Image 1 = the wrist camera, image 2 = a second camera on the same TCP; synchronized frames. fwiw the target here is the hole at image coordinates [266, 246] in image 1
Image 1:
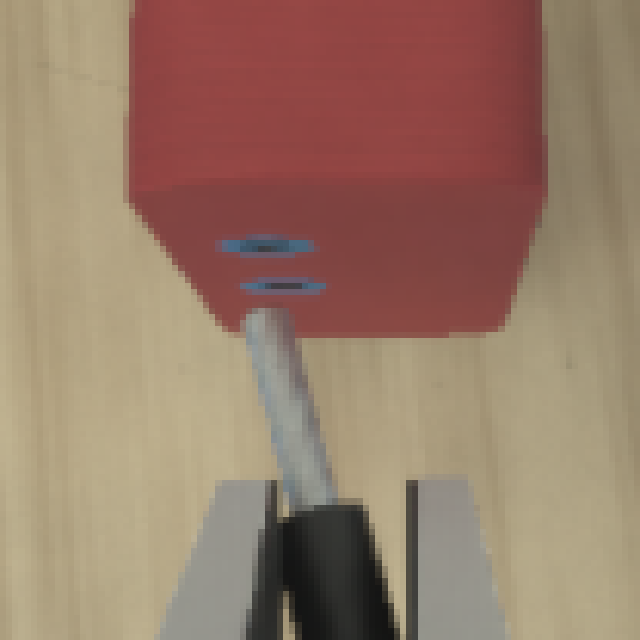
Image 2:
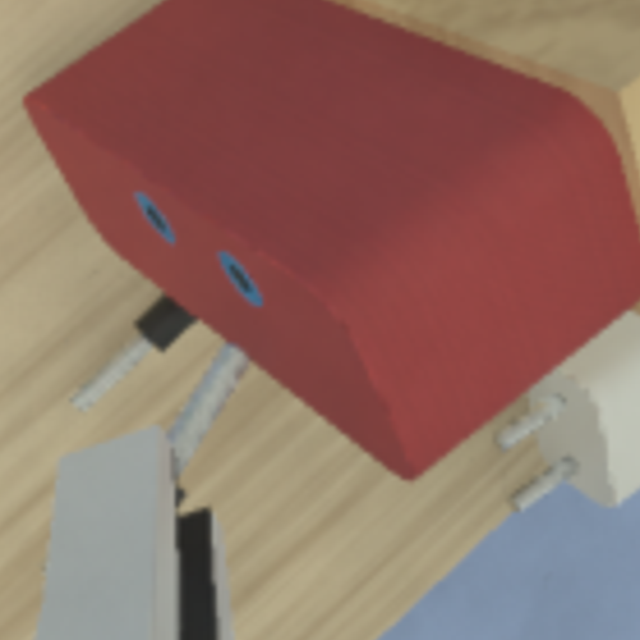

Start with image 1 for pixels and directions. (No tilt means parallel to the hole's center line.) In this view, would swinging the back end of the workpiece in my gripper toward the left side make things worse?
No

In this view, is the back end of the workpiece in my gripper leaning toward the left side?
No

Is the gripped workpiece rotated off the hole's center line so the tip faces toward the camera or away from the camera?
away

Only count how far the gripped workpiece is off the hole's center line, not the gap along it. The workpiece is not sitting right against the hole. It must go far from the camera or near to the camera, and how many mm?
Far from the camera, by 10.2 mm.
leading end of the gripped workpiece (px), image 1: [264, 310]
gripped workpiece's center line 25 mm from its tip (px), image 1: [340, 608]
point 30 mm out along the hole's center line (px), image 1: [262, 600]
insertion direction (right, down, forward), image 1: [-0.01, -0.96, 0.27]
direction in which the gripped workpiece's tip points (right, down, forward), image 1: [-0.27, -0.84, 0.47]
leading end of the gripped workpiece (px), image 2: [239, 349]
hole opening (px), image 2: [240, 278]
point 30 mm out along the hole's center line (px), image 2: [46, 422]
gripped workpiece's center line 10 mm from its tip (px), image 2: [195, 419]
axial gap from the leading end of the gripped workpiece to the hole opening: 7.1 mm
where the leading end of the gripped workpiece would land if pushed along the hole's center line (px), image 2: [286, 313]
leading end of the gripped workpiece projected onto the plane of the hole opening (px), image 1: [265, 225]

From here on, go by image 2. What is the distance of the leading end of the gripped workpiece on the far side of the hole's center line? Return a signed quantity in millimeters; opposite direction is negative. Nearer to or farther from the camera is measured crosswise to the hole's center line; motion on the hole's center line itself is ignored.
-7.6

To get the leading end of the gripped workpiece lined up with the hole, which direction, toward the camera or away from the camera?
away
